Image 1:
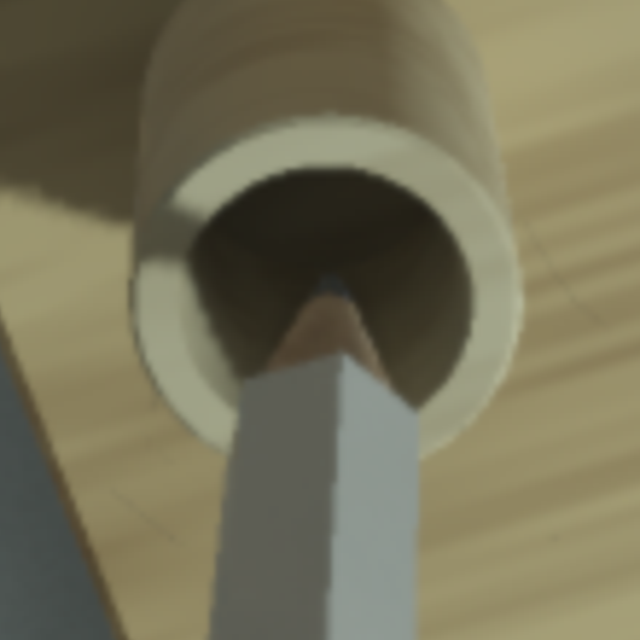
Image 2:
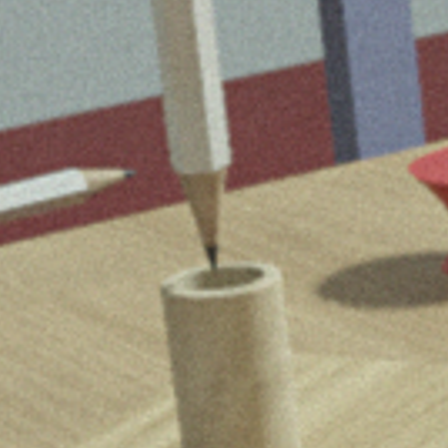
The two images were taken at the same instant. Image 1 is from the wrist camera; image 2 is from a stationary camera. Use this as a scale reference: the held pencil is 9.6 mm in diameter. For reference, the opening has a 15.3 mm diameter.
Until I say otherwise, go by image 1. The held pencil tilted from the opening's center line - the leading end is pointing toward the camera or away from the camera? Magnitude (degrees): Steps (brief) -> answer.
Leading end at (331,283)
30 mm back along its center line: (314,559)
If it were straight, that would be at (344,519)
The difference has a component of 38.7 px away from the camera
At about 20.37 px/mm, that's 38.7 / 20.37 = 1.9 mm
Its tail end leans asin(1.9 / 30) = 4° that way, so its leading end points toward the camera
Answer: toward, 4°

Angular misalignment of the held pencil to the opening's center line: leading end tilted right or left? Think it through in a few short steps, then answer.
Leading end at (331,283)
30 mm back along its center line: (314,559)
If it were straight, that would be at (344,519)
The difference has a component of 32.0 px left
At about 22.41 px/mm, that's 32.0 / 22.41 = 1.4 mm
Its tail end leans asin(1.4 / 30) = 3° that way, so its leading end points right
Answer: right

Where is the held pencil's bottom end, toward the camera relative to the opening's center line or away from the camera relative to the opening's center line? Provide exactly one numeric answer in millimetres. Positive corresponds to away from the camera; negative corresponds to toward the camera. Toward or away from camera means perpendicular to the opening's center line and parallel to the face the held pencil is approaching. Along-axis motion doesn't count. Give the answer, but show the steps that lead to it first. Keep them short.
Image 1: leading end at (331,283), opening at (326,304)
Image 2: leading end at (213,268), opening at (220,278)
Let g be the gap along the axis, d the offset away from image 1's camera, and s the offset to the right in image 1
s ≈ 0.3 mm
In image 1 it looks -1.1 mm out along the axis: 0.36 g + 0.93 d = -1.1
In image 2 it looks 1.8 mm out along the axis: 0.97 g - 0.2 d + 0.16 s = 1.8
Solving: g = 1.4 mm, d = -1.7 mm
Answer: -1.7

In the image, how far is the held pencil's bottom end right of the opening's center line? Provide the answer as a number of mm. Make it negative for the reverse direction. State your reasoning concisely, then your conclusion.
Leading end at (331,283), opening at (326,304)
Gap along the axis ≈ 1.4 mm
Pushed straight in, it lands at (331,273)
Its miss has a component of 6.1 px right
Scale that way ≈ 19.42 px/mm
Offset = 6.1 / 19.42 = 0.3 mm
Answer: 0.3

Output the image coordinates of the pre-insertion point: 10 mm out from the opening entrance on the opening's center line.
(330,377)

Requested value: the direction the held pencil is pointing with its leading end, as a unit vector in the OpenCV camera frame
[-0.06, -0.48, 0.87]

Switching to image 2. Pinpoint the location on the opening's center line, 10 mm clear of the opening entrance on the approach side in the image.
(212,220)

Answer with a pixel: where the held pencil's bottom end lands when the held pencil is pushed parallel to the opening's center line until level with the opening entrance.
(214,276)
